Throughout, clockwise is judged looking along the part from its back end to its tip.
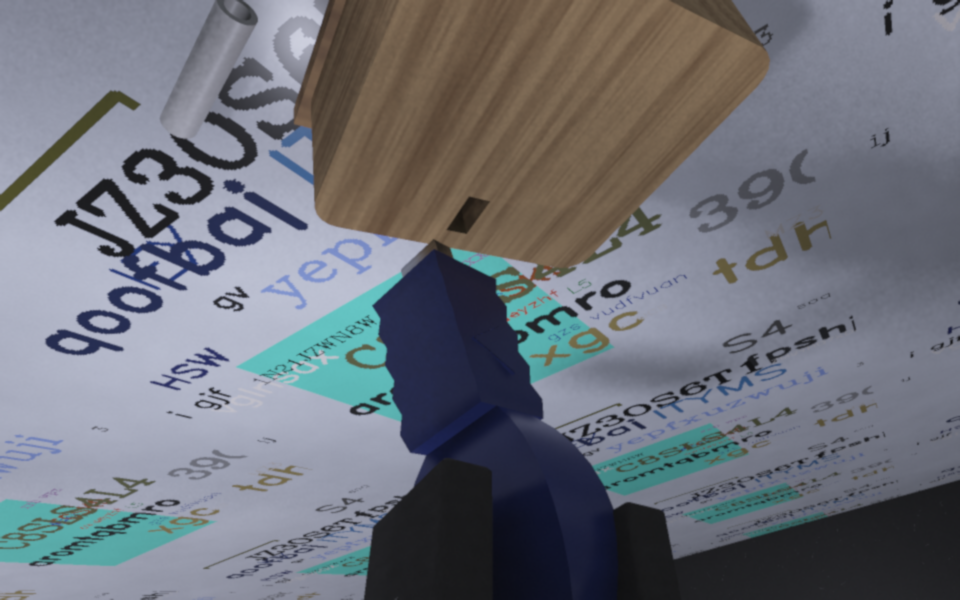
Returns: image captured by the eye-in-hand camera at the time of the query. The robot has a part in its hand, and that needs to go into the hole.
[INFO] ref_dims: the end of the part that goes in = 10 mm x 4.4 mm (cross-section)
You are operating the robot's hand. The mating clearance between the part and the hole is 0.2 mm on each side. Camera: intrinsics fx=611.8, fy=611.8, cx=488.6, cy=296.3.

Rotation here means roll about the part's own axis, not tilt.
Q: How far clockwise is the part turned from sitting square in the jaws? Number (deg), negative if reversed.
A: +18
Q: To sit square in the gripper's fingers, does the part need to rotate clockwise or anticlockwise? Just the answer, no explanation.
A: Anticlockwise
